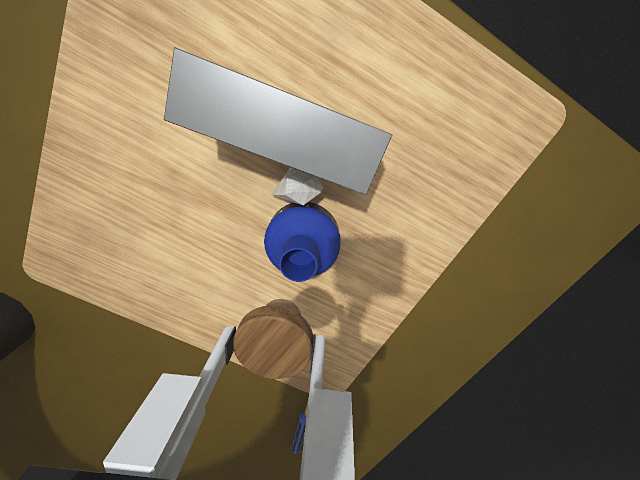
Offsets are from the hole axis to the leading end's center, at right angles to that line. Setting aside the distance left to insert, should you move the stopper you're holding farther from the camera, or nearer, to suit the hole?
Farther

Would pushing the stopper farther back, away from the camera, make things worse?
No

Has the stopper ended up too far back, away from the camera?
No

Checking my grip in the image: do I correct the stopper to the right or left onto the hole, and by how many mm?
Right, 4.0 mm

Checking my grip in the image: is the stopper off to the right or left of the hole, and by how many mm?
Left, 4.0 mm

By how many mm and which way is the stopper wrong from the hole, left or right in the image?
4.0 mm left
